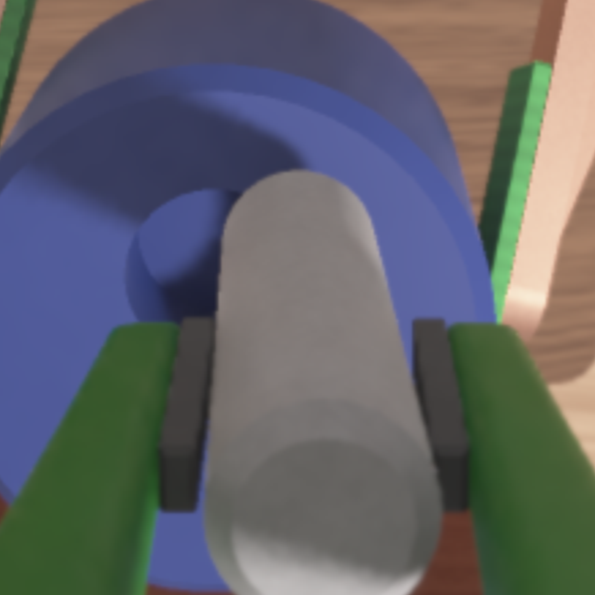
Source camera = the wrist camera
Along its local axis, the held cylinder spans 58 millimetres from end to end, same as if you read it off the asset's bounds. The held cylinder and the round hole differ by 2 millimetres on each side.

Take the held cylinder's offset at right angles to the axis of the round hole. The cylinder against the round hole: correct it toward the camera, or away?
away

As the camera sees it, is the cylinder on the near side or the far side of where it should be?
the near side

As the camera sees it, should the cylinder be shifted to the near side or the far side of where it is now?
the far side

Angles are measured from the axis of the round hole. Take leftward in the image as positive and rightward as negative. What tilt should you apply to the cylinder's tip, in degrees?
-1.6°

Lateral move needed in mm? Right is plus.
-7.4 mm

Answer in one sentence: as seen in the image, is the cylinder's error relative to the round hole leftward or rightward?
Its error is rightward.

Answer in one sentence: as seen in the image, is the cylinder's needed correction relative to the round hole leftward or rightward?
Its needed correction is leftward.

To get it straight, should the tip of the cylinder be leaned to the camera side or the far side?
Lean it 4.8° to the camera side.

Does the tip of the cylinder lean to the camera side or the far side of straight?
It leans to the far side, by 4.8°.

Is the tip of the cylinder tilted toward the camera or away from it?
away
